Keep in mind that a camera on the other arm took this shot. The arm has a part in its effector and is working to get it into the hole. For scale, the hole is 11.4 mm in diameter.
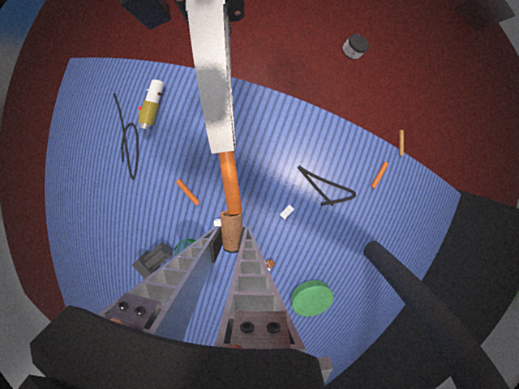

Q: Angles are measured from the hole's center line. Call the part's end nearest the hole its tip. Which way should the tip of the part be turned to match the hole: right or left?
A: Left
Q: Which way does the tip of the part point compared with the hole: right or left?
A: Right
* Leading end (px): (235, 211)
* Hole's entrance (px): (231, 213)
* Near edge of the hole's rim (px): (231, 216)
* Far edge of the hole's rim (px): (231, 210)
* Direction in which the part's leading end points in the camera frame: [0.10, 0.95, 0.30]
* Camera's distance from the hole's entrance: 14.6 cm
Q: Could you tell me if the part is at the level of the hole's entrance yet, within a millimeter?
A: Yes
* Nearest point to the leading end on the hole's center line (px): (231, 212)
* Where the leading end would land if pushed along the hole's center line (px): (235, 212)
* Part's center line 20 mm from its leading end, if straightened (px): (234, 184)
